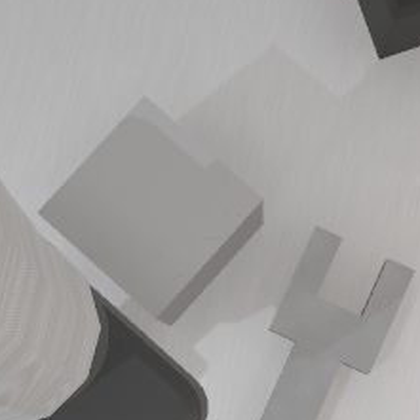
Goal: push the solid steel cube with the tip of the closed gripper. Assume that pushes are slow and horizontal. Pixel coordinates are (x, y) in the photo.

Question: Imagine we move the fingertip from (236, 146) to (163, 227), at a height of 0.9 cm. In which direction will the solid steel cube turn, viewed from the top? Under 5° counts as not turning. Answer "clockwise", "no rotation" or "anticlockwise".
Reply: no rotation
